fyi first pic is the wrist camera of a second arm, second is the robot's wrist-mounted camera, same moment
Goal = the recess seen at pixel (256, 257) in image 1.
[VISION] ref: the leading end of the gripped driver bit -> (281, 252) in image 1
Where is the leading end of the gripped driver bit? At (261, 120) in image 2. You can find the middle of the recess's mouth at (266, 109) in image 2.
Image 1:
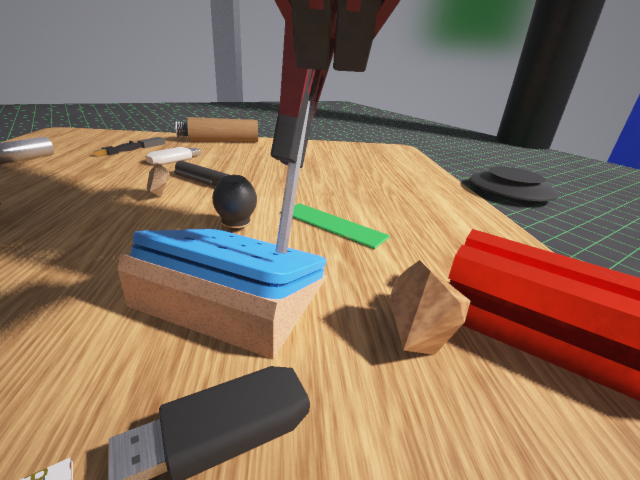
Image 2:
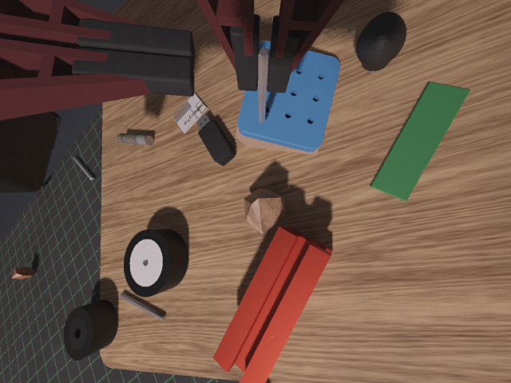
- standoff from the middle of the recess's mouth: 4.2 mm
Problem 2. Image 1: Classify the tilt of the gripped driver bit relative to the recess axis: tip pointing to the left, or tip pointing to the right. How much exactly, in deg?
3 deg right
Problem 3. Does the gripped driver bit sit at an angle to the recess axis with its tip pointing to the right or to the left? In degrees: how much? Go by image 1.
3 deg right
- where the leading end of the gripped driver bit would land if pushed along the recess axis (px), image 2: (261, 123)
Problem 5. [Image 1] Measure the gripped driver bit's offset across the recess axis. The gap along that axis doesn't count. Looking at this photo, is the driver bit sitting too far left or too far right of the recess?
It's sitting too far right.
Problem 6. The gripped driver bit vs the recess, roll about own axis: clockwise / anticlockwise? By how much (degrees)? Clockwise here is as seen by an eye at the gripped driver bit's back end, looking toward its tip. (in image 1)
Hard to tell from this view: somewhere between 19 deg clockwise and 16 deg anticlockwise. I'd look again from closer, or from another side.
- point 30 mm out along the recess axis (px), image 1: (271, 179)
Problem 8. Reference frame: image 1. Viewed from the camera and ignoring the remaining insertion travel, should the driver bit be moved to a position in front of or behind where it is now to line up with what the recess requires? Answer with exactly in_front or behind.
behind
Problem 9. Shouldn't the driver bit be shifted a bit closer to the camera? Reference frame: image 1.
No
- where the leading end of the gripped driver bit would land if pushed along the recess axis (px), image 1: (278, 263)
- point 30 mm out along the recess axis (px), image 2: (269, 82)
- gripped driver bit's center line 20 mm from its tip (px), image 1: (289, 199)
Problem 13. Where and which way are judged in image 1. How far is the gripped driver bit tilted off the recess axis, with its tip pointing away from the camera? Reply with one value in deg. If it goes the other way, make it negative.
1
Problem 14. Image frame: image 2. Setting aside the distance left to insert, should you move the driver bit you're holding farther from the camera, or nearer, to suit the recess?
Farther
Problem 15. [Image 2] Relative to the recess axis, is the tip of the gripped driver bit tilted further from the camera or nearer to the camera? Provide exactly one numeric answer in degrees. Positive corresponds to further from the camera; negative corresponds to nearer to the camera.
-2
